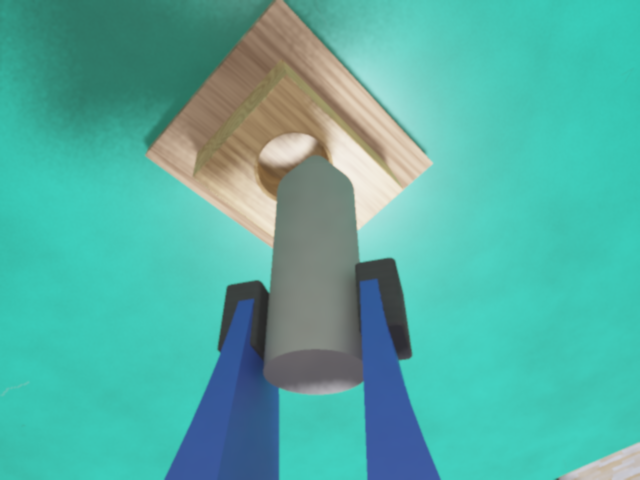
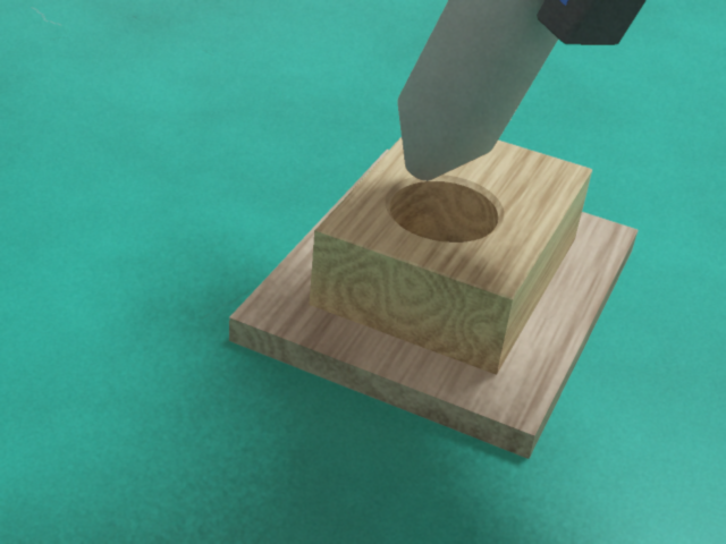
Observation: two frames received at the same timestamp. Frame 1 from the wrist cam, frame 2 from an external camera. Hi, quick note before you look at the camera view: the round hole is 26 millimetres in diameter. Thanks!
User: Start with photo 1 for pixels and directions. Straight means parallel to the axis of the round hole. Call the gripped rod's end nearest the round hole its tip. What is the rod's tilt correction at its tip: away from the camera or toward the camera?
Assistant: The tip needs 14° away from the camera.
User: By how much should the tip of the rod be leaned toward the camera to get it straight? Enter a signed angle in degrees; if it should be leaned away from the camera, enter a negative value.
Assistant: -14°
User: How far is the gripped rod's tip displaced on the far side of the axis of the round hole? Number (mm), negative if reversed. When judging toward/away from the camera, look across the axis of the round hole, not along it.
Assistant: -2.6
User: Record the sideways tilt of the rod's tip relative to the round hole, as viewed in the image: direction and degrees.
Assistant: Right, 12°
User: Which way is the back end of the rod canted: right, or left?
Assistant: It's canted left.
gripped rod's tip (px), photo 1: [315, 163]
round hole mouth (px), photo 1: [294, 169]
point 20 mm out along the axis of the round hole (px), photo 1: [300, 195]
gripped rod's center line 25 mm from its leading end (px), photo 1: [315, 217]
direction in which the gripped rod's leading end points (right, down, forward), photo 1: [0.00, -0.77, 0.64]
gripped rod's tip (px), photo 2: [419, 170]
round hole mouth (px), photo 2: [444, 206]
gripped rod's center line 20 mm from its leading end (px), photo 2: [456, 103]
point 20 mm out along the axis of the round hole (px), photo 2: [456, 134]
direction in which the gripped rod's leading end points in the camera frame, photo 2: [-0.39, 0.71, 0.58]
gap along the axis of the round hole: 6.5 mm
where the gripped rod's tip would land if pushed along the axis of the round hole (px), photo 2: [416, 193]
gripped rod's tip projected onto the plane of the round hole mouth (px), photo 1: [313, 156]
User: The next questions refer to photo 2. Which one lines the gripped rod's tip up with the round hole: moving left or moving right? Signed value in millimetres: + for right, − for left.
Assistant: 7.2
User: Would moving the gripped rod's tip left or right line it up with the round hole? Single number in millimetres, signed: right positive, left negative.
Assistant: 7.2
